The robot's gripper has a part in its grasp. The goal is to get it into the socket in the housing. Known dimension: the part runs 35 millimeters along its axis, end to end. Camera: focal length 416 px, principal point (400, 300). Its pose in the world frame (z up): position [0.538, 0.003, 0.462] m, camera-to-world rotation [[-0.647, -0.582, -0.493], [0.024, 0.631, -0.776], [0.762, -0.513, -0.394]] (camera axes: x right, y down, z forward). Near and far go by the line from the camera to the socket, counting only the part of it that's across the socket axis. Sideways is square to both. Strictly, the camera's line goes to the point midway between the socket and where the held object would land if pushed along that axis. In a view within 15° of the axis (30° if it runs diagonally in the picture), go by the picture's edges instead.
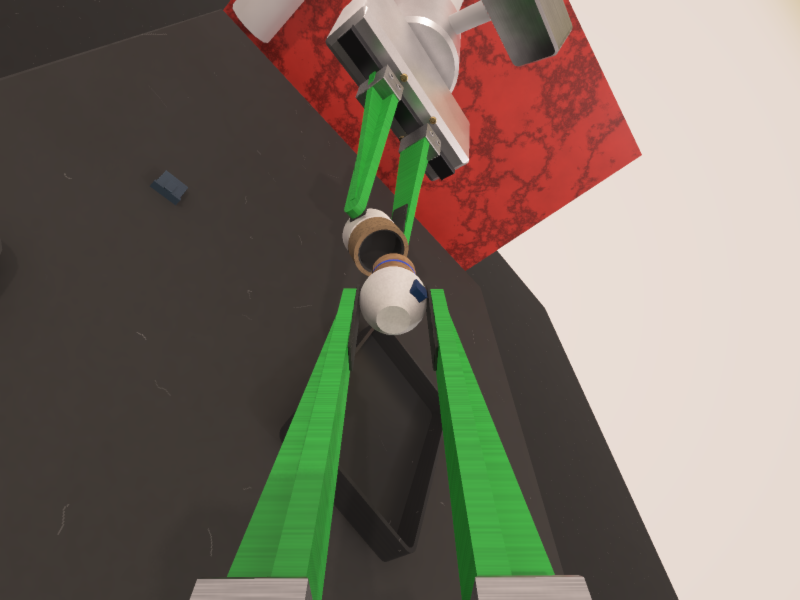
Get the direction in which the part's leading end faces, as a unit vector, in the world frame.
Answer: [-0.10, -0.99, -0.07]
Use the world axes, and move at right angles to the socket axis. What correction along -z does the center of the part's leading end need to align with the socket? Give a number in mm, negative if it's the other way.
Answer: -0.2
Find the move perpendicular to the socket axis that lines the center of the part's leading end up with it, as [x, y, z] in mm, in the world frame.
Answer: [-3.3, -0.5, 0.2]
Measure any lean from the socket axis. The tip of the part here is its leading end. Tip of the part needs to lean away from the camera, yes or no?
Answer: No
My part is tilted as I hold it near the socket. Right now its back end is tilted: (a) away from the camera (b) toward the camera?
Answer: b
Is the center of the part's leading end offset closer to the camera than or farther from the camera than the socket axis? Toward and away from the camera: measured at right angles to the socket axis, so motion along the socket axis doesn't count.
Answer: Closer
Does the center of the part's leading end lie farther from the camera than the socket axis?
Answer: No
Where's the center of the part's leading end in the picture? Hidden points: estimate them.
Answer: (393, 272)
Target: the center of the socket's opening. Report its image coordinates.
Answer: (381, 252)
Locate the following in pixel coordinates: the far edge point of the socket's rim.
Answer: (392, 267)
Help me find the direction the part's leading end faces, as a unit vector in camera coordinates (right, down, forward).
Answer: [-0.01, -0.53, 0.85]
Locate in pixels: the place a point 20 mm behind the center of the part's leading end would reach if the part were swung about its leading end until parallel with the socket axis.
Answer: (410, 296)
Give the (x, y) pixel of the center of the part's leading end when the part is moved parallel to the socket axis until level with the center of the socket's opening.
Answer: (376, 248)
